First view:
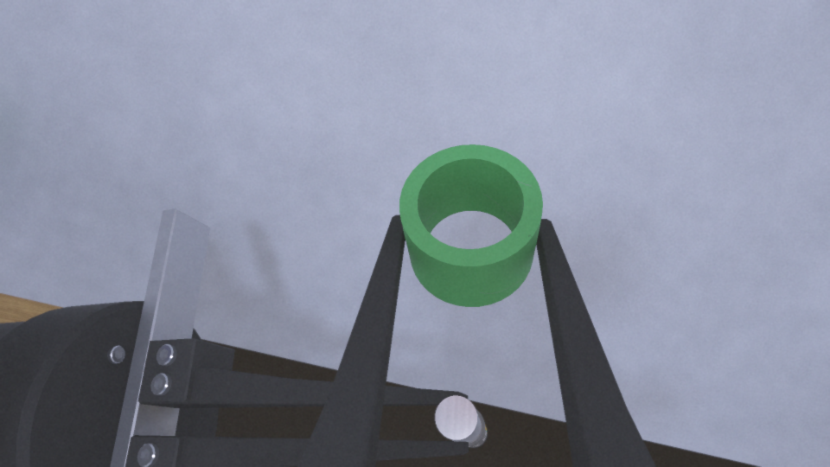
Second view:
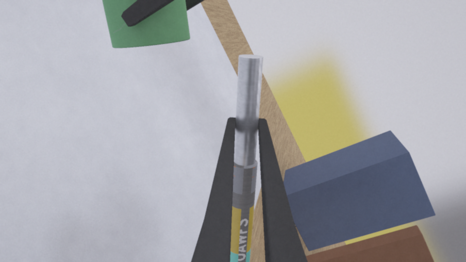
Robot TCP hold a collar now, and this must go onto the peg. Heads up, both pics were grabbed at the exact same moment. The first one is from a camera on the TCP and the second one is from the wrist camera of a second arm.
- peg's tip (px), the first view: x=456, y=417
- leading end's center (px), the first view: x=470, y=249
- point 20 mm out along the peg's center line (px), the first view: x=448, y=410
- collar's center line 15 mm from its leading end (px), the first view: x=470, y=213
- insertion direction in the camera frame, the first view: [0.13, 0.35, 0.93]
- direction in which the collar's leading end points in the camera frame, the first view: [0.09, 0.48, 0.87]
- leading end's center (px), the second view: x=152, y=43
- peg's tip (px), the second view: x=251, y=56
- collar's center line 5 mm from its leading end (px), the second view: x=149, y=27
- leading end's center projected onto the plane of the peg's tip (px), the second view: x=152, y=50
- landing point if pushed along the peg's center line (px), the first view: x=471, y=253
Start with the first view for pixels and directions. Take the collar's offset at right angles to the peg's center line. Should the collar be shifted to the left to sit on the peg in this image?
Yes
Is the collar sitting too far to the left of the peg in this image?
No
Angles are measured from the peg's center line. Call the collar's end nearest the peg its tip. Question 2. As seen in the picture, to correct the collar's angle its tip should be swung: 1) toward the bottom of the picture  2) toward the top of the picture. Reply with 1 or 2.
2
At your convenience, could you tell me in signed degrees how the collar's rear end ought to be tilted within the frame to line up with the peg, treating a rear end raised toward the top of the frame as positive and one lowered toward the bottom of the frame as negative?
-8°
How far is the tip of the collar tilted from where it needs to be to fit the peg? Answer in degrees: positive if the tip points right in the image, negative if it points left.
-2°
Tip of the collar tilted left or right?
Left
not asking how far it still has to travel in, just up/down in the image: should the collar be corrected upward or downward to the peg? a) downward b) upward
a
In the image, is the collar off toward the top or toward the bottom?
Top
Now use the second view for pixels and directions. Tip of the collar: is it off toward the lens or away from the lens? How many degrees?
Toward the lens, 3°
